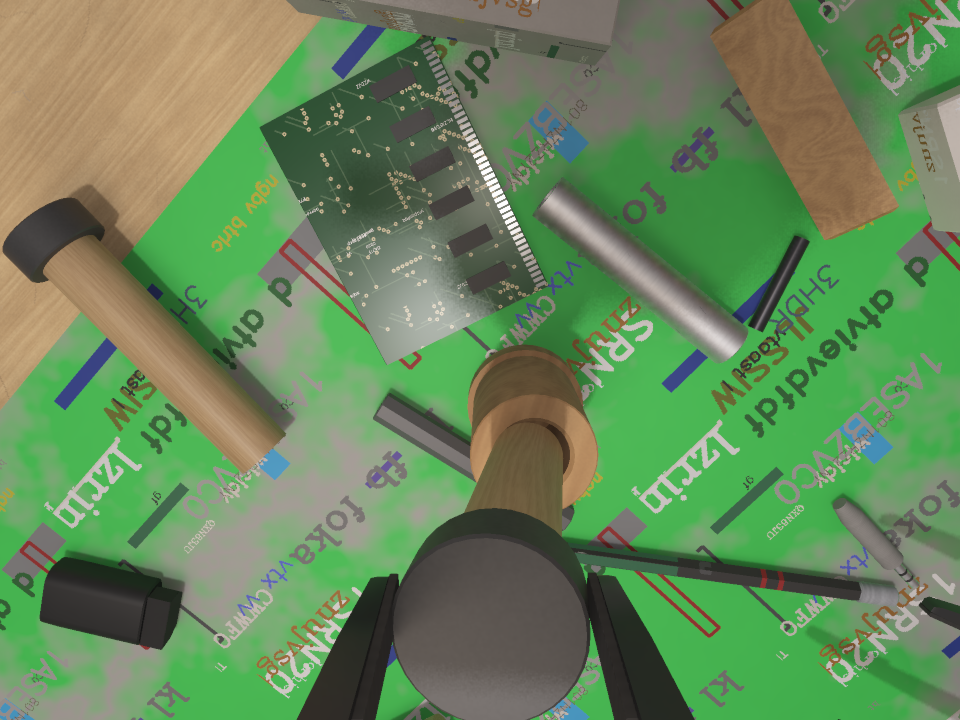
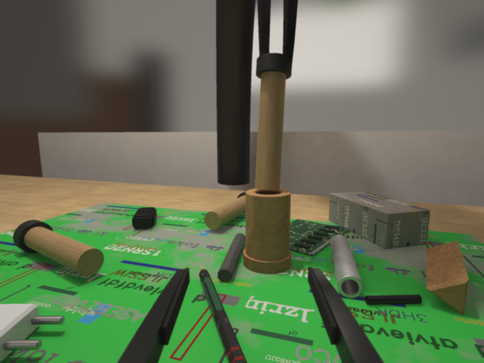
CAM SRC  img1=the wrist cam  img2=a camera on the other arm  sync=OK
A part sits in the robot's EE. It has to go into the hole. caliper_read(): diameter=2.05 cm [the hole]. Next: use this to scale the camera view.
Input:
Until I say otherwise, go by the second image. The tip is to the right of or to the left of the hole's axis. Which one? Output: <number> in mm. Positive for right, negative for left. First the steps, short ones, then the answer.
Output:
Tip at (267, 189), hole at (268, 191)
Gap along the axis ≈ 1.7 mm
Pushed straight in, it lands at (267, 191)
Its miss has a component of 0.9 px left
Scale that way ≈ 1.25 px/mm
Offset = 0.9 / 1.25 = 0.7 mm
So: -0.7

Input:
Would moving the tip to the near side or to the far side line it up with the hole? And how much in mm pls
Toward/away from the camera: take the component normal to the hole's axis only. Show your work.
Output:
The second image: tip at (267, 189), hole at (268, 191)
The first image: tip at (527, 457), hole at (534, 456)
Let g be the gap along the axis, d the offset away from the second image's camera, and s the offset to the right in the second image
s ≈ -0.7 mm
In the second image it looks 2.0 mm out along the axis: 0.98 g + 0.19 d = 2.0
In the first image it looks -1.9 mm across the axis (right is positive): -0.76 d + 0.65 s = -1.9
Solving: g = 1.7 mm, d = 1.9 mm
So: Near side, 1.9 mm

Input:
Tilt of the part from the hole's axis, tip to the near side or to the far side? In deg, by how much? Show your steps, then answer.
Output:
If it were straight, the part would be seen about 79° from end-on
It's seen about 88° from end-on
Its tail end leans 88 - 79 = 9° to the far side, so its tip points to the near side
So: Near side, 9°

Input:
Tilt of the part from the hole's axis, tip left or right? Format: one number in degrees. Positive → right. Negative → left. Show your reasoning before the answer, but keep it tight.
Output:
Tip at (267, 189)
50 mm back along its center line: (270, 126)
If it were straight, that would be at (267, 126)
The difference has a component of 2.8 px right
At about 1.27 px/mm, that's 2.8 / 1.27 = 2.2 mm
Its tail end leans asin(2.2 / 50) = 3° that way, so its tip points left
So: -3
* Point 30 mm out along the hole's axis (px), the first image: (541, 499)
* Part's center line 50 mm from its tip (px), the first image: (514, 513)
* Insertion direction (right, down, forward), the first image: [0.02, -0.22, 0.98]
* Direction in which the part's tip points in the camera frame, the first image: [0.12, -0.11, 0.99]
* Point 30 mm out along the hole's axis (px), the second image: (268, 154)
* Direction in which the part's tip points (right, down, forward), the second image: [-0.05, 1.00, 0.02]
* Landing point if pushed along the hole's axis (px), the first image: (526, 455)
